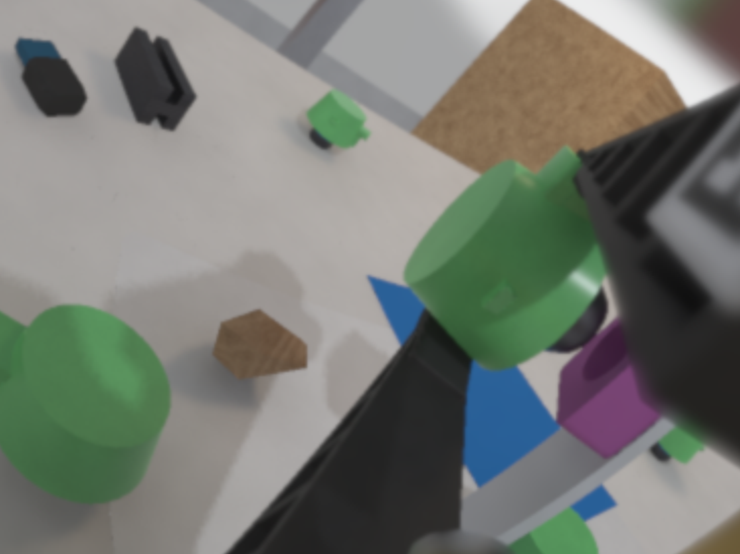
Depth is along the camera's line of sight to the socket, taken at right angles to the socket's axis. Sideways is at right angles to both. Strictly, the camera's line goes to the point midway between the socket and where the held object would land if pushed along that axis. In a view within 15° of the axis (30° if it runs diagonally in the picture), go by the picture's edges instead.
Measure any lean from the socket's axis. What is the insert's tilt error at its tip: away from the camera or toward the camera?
The tip is off by 15° away from the camera.
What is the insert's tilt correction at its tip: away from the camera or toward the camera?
The tip needs 15° toward the camera.
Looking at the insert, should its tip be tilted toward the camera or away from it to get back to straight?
toward
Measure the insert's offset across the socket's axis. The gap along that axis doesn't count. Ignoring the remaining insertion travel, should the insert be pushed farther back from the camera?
Yes.
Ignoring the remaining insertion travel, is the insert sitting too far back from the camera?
No.
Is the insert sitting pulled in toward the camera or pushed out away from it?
Pulled in toward the camera, 3.8 mm.
